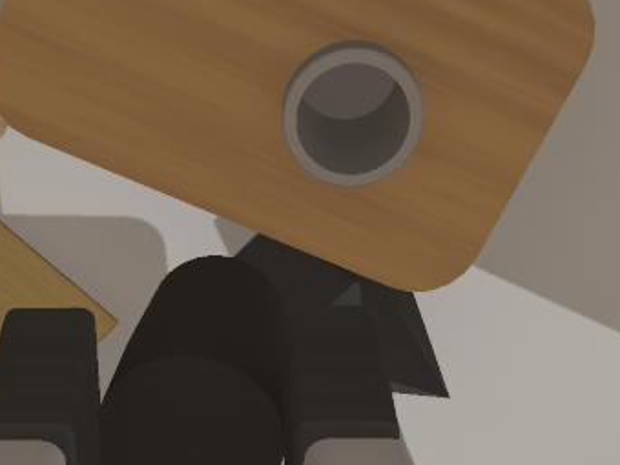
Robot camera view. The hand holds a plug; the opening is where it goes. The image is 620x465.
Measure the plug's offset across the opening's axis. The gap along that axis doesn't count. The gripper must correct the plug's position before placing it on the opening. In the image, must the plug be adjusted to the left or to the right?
To the right
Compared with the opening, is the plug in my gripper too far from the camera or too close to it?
It's too close to the camera.
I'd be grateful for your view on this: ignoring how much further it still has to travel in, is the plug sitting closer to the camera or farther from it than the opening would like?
closer
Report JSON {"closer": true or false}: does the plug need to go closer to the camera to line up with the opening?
{"closer": false}
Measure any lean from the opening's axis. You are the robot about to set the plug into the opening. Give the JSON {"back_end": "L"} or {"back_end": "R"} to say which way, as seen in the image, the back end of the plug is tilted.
{"back_end": "L"}
